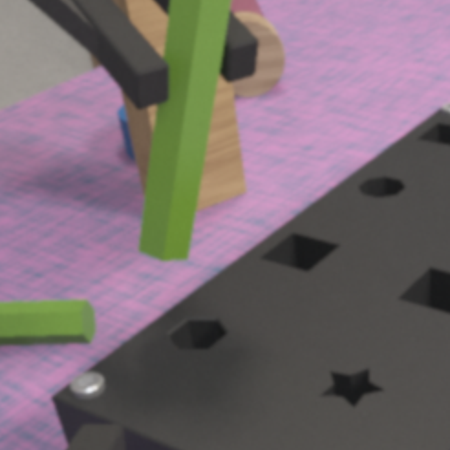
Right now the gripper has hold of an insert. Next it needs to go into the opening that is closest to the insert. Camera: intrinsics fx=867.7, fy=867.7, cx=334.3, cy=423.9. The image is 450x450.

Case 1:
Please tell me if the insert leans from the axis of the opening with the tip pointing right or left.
Left

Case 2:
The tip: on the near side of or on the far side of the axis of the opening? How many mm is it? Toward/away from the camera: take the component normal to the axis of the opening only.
Far side, 3.5 mm

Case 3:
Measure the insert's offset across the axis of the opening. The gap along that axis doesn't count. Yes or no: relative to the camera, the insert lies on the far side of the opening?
Yes
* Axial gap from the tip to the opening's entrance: 19.5 mm
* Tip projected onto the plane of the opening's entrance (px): (180, 327)
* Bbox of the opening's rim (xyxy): [169, 318, 225, 348]
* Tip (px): (163, 249)
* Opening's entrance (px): (197, 332)
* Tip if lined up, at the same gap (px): (182, 254)
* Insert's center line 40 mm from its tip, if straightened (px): (121, 51)

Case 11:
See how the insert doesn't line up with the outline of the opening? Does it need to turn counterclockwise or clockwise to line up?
counterclockwise

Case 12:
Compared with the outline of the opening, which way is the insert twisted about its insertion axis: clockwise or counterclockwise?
It's twisted clockwise.

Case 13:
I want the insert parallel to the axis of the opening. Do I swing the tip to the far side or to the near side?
Far side

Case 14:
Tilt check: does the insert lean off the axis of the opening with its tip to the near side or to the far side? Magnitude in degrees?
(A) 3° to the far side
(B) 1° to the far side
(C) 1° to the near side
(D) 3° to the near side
D
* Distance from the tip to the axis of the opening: 5.0 mm
